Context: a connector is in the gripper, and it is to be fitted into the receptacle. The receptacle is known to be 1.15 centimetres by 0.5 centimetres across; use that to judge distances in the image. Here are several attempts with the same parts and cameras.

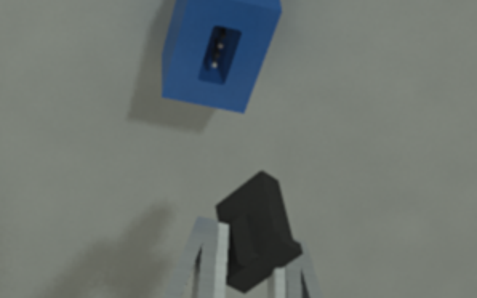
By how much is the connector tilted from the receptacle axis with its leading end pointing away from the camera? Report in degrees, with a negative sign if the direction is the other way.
-3

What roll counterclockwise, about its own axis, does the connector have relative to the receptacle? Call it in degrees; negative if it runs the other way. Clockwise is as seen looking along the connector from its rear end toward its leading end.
-30

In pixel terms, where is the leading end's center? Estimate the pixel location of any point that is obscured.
(246,192)

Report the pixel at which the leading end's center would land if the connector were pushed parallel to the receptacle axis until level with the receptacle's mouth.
(240,120)

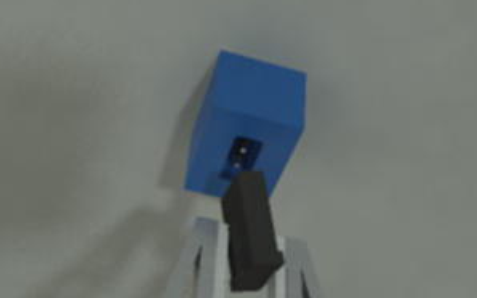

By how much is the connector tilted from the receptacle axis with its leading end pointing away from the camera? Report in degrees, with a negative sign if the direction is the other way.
-15

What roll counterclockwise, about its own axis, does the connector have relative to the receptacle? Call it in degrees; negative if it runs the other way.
0

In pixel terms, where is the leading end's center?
(241,185)

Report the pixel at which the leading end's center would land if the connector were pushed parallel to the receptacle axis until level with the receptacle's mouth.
(244,153)

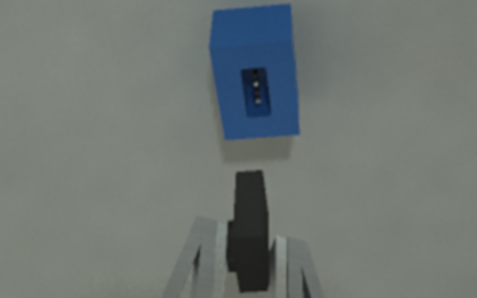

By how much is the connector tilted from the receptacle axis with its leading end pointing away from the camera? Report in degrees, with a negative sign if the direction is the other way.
0

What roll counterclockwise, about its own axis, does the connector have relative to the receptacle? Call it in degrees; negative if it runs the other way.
0

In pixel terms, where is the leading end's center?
(252,194)

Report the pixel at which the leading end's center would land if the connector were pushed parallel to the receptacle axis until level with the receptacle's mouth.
(256,93)

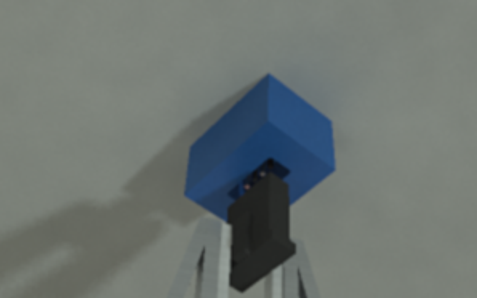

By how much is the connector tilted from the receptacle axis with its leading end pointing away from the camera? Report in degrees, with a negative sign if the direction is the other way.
0

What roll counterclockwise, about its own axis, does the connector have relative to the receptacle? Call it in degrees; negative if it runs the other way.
0

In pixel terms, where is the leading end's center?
(257,195)

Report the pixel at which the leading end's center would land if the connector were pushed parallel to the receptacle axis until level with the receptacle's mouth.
(258,183)

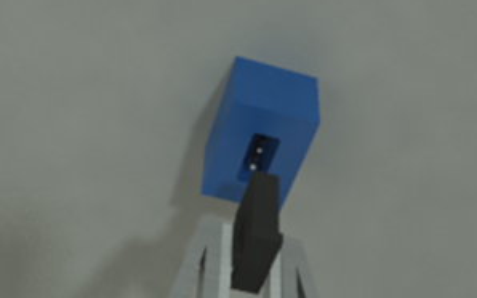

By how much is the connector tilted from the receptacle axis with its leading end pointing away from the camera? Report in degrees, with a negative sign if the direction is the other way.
0

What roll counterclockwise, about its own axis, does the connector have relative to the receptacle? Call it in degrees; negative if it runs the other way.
0

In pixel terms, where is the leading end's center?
(256,195)

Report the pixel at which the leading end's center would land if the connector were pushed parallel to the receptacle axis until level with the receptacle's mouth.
(257,160)

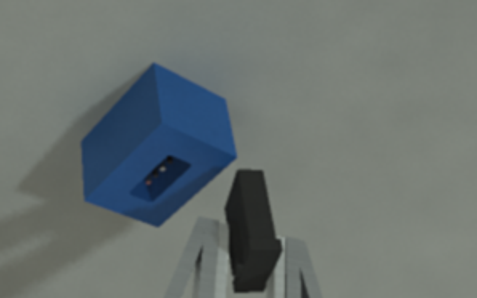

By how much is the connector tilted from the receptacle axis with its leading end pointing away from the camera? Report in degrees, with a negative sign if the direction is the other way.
-2

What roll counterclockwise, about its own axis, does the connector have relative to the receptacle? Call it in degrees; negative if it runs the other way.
29

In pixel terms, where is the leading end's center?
(243,189)

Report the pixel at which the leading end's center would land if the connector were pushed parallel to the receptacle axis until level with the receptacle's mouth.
(240,175)

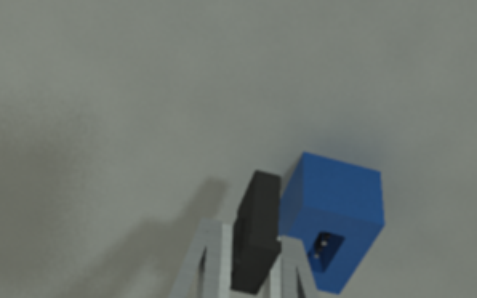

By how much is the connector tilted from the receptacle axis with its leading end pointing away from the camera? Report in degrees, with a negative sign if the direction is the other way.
-3

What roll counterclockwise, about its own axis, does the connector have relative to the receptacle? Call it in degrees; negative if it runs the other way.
0

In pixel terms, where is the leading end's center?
(258,192)

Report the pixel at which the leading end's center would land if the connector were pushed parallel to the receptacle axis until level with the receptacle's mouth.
(259,184)

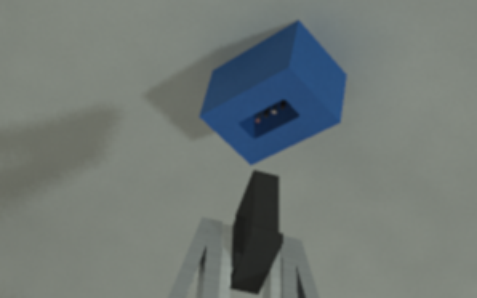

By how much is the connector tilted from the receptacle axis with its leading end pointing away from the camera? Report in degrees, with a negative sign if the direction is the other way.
7

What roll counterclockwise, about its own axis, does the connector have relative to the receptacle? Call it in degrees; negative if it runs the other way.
33

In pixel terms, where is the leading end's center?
(256,195)

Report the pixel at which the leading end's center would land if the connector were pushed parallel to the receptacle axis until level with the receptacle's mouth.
(274,112)
